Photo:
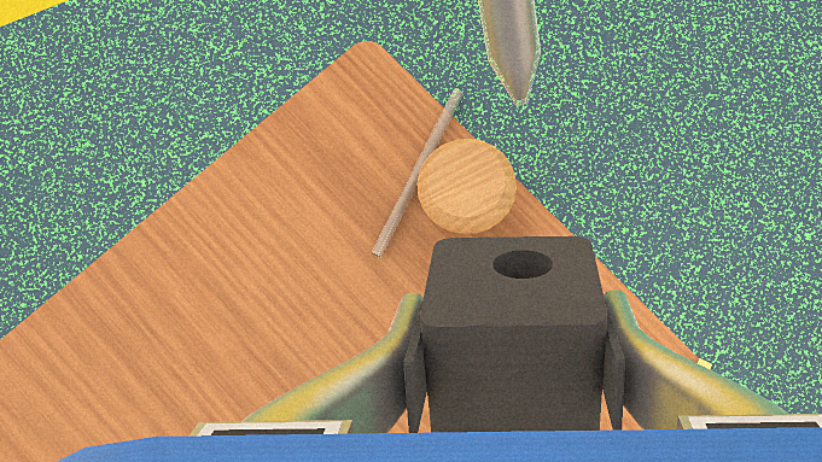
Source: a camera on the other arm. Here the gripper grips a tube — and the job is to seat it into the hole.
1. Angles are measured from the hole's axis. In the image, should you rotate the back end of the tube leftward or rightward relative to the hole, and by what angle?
Rightward, 8.2°
